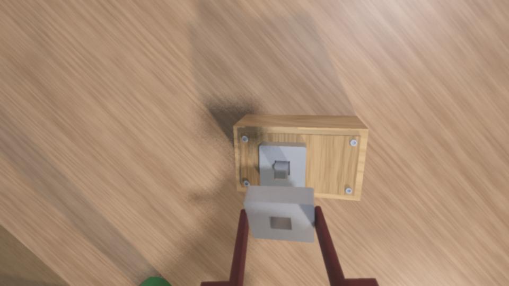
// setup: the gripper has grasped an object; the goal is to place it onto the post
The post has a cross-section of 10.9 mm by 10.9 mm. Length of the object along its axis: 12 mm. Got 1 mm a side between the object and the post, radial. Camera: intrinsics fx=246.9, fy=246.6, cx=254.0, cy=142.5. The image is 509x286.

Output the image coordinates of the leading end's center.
[282, 206]
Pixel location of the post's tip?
[280, 174]
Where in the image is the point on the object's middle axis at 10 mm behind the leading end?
[280, 220]
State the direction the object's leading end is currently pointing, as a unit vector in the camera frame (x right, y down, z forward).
[0.17, -0.64, 0.75]
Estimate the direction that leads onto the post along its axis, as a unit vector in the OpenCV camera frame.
[0.20, -0.31, 0.93]
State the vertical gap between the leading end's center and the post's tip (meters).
0.046 m
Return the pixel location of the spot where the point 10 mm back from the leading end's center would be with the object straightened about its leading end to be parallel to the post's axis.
[280, 215]
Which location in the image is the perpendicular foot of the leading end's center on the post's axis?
[273, 205]
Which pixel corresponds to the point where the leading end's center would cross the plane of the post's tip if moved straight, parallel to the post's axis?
[287, 175]
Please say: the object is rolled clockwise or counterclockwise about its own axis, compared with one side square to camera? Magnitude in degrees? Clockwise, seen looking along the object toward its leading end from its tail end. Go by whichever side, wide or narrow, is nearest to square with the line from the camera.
Counterclockwise, 8°
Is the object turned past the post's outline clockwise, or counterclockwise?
counterclockwise
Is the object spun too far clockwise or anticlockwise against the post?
anticlockwise
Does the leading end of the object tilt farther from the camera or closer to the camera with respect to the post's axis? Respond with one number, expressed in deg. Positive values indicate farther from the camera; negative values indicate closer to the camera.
-22
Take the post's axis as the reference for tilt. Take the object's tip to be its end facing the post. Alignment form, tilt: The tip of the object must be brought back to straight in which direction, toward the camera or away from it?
The tip must be brought back 22° away from the camera.
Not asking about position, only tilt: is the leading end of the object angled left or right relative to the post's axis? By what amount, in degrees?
Left, 4°
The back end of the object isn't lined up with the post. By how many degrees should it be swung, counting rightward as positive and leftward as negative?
-4°
